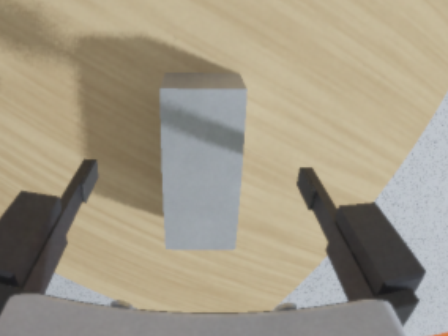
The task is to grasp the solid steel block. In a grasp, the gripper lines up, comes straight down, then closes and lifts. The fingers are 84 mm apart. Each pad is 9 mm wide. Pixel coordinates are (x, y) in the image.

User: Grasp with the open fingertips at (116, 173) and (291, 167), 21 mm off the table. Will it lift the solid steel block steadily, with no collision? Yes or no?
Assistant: Yes
